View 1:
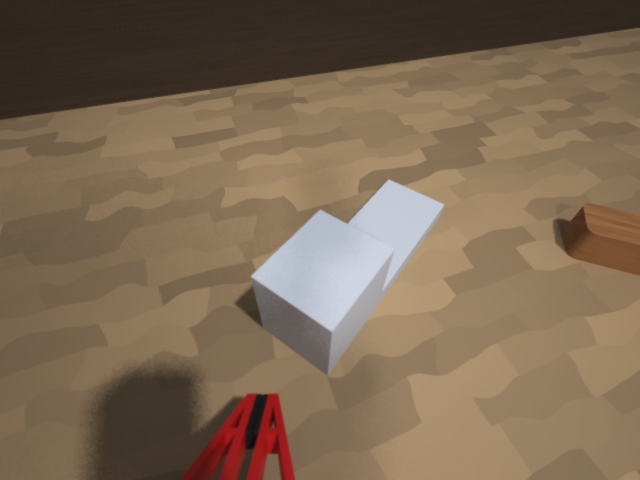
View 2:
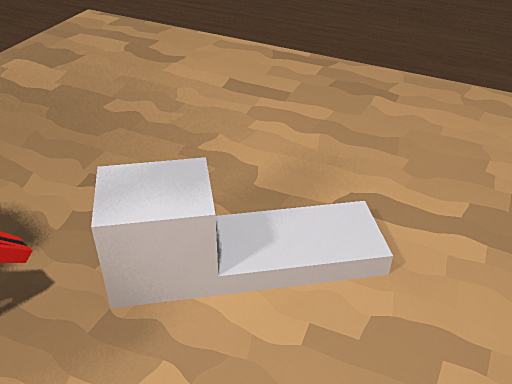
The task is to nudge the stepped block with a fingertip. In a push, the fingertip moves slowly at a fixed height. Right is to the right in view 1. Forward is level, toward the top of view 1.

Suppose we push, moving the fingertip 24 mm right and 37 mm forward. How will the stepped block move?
It slides along with almost no turn.

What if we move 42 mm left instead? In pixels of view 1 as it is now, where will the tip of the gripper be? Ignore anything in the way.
(151, 400)

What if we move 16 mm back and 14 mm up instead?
(252, 443)

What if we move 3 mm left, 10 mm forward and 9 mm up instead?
(255, 366)

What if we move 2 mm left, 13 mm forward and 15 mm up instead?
(256, 353)
